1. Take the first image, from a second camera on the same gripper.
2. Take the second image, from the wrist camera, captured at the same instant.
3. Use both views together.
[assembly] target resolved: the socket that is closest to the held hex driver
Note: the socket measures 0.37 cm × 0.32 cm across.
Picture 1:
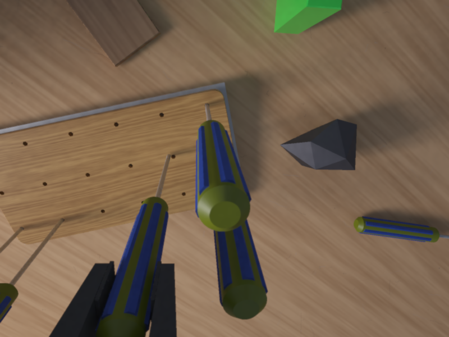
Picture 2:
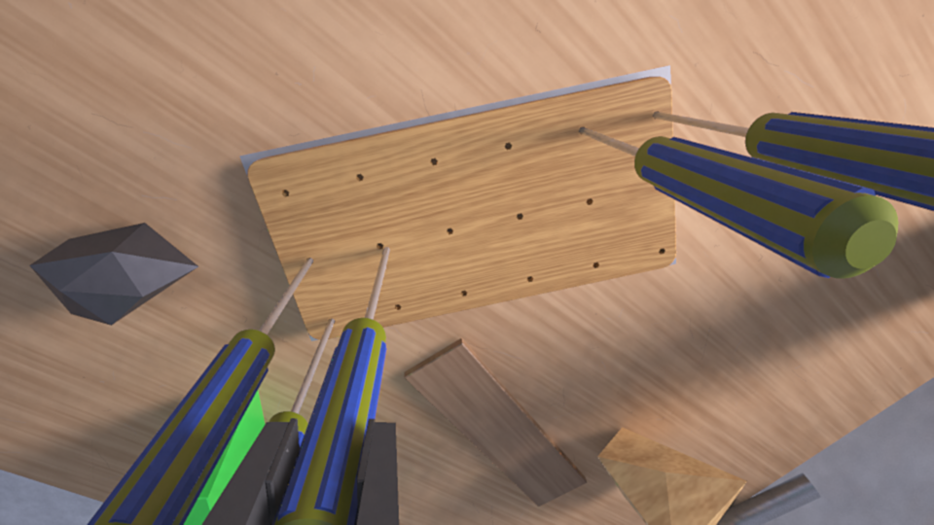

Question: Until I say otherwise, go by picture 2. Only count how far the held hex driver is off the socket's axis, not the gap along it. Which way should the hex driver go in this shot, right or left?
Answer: It should go left.
